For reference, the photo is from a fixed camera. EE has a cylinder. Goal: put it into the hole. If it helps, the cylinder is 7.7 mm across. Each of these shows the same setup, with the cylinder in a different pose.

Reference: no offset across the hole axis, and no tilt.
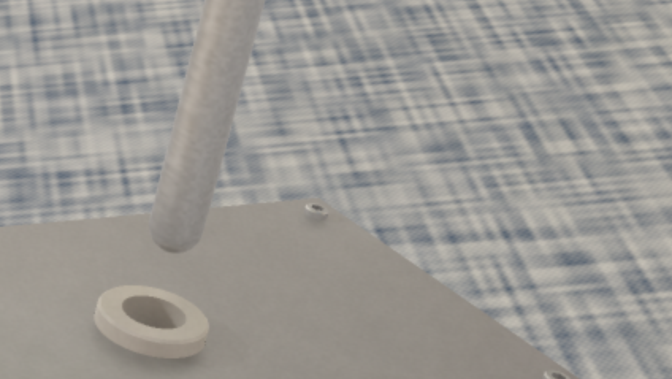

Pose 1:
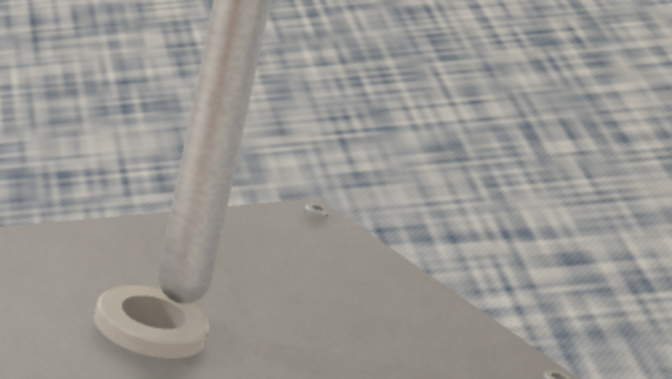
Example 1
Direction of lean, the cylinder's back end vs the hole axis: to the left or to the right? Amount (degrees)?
left, 3°

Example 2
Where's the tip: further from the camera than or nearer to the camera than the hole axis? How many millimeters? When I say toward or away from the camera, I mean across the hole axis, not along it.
further, 1 mm

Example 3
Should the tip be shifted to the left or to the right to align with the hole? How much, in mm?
left, 3 mm

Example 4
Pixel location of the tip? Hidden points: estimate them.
[179, 302]

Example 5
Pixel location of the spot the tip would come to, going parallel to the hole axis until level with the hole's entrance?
[176, 315]
